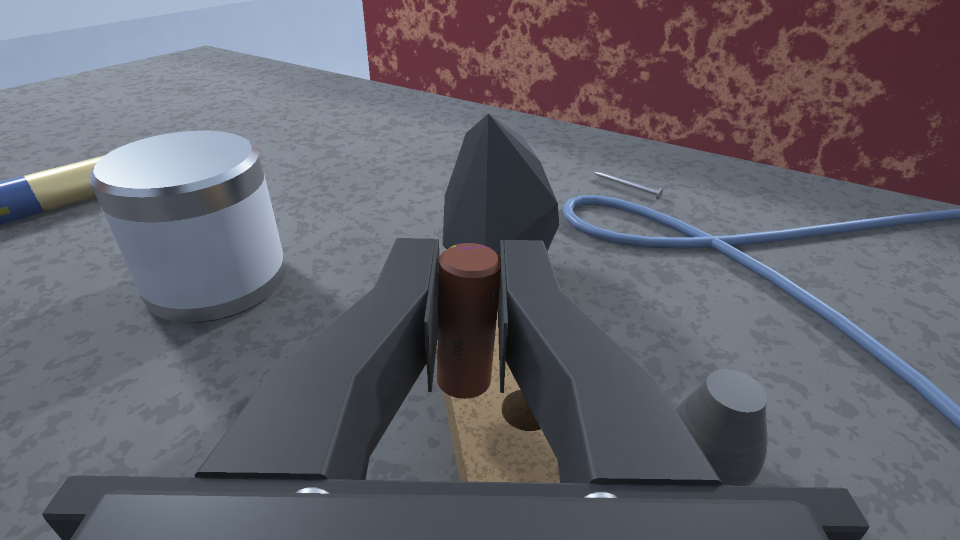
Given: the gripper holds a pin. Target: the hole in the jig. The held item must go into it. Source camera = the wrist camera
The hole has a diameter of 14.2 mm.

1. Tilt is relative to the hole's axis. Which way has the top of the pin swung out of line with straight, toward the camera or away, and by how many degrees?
Away from the camera, 3°

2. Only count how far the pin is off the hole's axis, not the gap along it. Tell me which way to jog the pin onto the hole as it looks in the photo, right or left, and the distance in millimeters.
Right, 17.1 millimeters

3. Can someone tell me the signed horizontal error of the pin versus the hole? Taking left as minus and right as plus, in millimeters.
-17.1 mm

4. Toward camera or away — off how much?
1.4 mm toward the camera.

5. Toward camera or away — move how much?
1.4 mm away from the camera.

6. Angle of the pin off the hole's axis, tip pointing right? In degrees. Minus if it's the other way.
-2

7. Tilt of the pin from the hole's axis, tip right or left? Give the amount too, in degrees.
2 degrees left

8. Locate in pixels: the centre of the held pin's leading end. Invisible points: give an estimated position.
(463, 381)

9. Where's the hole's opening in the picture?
(527, 409)

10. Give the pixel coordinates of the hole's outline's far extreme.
(527, 389)

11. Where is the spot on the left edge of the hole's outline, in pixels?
(501, 407)

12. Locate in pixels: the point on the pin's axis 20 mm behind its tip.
(467, 319)

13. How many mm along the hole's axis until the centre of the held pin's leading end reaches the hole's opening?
10.8 mm

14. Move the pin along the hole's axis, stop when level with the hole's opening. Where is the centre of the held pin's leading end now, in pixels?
(463, 409)
